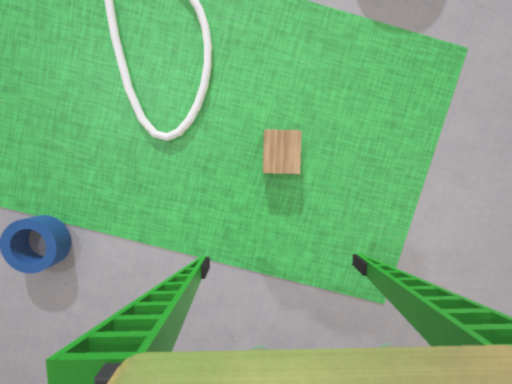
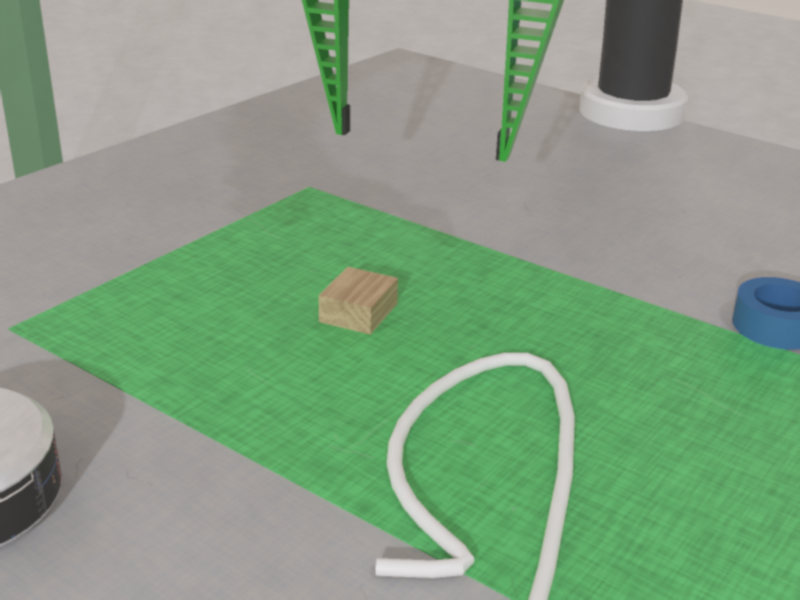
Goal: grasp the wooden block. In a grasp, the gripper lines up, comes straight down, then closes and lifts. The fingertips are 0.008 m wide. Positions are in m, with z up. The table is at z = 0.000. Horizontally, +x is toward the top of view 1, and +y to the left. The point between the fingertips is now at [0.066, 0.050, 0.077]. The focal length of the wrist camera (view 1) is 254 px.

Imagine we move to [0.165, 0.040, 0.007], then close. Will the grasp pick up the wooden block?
No.

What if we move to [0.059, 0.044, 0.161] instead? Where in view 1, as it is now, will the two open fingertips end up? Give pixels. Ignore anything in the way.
[187, 373] and [465, 367]

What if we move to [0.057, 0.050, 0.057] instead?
[214, 264] and [341, 262]

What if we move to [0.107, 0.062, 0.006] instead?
[209, 191] and [311, 190]

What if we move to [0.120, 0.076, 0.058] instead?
[177, 179] and [309, 177]

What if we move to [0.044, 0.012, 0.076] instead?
[266, 292] and [405, 290]

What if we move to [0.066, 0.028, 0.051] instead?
[245, 249] and [368, 247]

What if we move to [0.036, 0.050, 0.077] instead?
[210, 304] and [350, 301]

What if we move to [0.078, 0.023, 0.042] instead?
[251, 231] and [370, 229]
